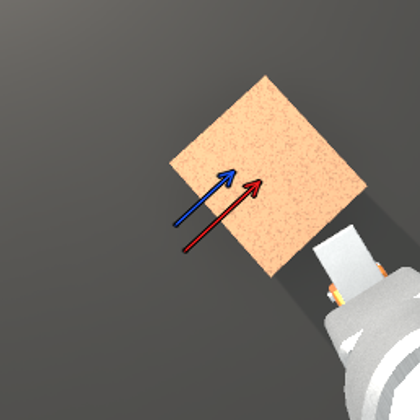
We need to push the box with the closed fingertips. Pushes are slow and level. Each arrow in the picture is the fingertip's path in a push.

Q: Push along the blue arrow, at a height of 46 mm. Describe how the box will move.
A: It slides, and turns clockwise by about 10° (seen from above).
